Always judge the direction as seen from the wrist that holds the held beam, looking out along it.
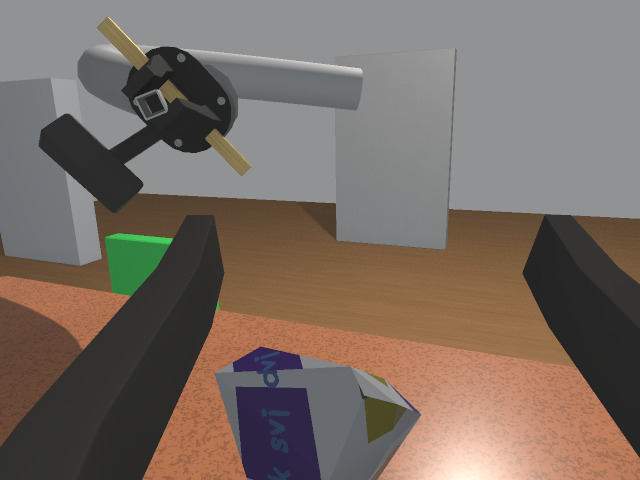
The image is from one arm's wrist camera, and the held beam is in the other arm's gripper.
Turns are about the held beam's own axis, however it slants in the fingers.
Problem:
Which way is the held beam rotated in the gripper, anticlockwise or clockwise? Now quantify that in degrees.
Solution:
Anticlockwise, 19.9°
